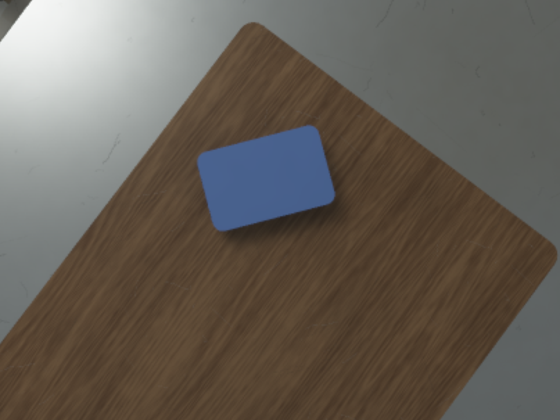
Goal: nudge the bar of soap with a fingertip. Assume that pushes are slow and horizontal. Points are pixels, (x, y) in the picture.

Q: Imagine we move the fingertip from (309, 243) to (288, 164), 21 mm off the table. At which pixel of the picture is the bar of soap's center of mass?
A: (263, 178)

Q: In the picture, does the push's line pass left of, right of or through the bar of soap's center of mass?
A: Right of it

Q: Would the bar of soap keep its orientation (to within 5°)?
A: No.
